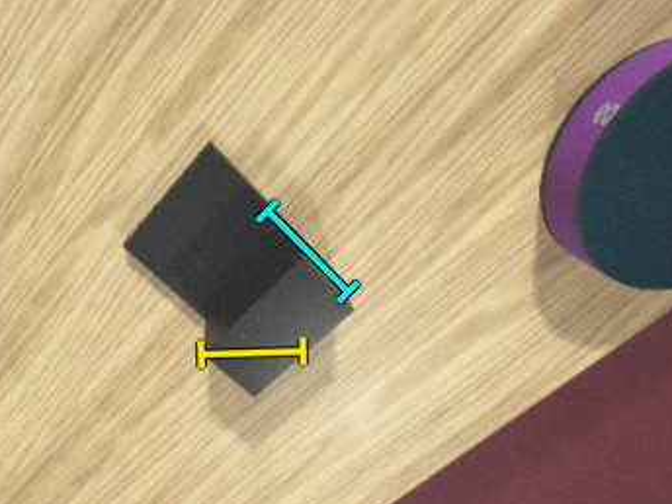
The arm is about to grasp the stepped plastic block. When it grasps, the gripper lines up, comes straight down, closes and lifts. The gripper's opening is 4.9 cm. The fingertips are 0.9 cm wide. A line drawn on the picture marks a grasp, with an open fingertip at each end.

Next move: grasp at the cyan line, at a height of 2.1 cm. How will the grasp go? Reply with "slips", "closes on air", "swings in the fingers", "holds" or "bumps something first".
holds
